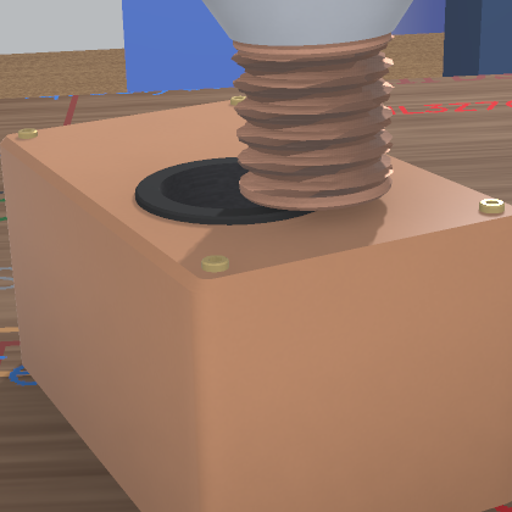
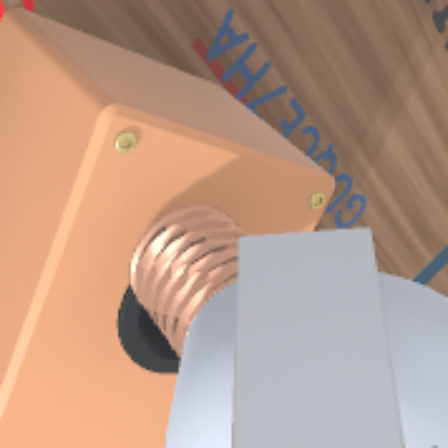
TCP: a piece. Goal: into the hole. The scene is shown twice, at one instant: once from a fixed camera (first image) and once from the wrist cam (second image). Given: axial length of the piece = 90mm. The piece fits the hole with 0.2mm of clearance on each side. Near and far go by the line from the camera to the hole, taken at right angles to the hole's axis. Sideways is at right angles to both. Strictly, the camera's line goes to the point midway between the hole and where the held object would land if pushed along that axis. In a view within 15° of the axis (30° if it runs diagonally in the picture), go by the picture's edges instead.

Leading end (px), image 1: (315, 190)
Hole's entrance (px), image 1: (236, 184)
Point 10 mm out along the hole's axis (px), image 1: (234, 127)
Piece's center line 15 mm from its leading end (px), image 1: (313, 100)
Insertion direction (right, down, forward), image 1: [0.05, 0.92, 0.38]
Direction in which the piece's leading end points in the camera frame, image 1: [0.07, 0.94, 0.35]
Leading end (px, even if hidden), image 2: (183, 258)
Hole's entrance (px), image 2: (193, 310)
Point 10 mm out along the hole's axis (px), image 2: (215, 335)
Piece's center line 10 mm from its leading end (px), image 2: (206, 285)
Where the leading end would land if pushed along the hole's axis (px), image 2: (182, 256)
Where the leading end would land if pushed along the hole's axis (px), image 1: (315, 193)
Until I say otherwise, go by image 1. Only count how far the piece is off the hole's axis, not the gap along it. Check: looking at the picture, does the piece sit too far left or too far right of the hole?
Too far right
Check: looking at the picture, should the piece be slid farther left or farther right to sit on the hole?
Farther left
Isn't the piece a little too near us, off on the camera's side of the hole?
Yes
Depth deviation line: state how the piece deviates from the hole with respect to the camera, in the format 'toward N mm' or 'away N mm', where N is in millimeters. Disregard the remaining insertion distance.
toward 6.1 mm
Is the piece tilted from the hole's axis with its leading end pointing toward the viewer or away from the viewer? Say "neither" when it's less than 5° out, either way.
neither
